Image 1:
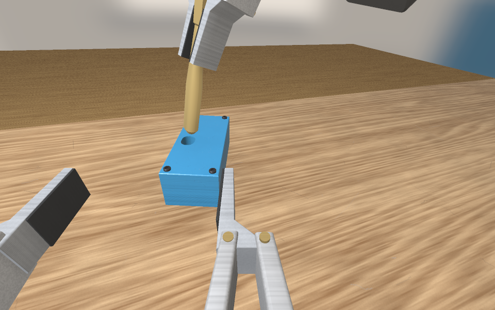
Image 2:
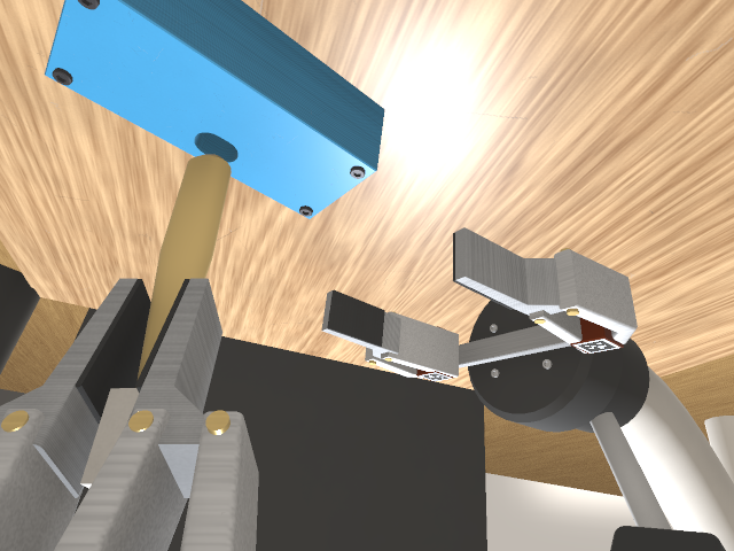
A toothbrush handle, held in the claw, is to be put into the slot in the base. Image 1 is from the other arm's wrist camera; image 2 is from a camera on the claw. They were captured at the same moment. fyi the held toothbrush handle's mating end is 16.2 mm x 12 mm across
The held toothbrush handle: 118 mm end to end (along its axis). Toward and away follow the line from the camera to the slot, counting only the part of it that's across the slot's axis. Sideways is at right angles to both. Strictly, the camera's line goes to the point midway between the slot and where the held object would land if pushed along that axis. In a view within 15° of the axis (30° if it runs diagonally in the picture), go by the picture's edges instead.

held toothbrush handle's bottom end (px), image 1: (190, 131)
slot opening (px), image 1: (188, 140)
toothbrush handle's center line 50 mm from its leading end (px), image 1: (194, 81)
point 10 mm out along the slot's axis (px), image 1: (187, 131)
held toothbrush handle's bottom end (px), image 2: (211, 161)
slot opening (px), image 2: (216, 148)
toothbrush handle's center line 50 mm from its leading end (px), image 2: (183, 266)
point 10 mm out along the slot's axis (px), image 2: (209, 166)
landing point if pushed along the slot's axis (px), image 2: (218, 143)
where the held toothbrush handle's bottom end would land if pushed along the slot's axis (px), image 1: (191, 140)

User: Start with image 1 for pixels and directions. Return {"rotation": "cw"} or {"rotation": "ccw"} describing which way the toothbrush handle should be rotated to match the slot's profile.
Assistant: {"rotation": "cw"}

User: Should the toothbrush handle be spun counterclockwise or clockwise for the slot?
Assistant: Clockwise

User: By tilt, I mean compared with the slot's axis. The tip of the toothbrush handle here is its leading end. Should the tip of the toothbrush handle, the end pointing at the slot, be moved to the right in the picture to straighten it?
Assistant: Yes

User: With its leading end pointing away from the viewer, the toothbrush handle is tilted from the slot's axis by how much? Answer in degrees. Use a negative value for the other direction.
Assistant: 4.4

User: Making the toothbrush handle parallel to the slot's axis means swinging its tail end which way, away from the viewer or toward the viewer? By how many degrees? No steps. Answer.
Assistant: away, 4.4 degrees
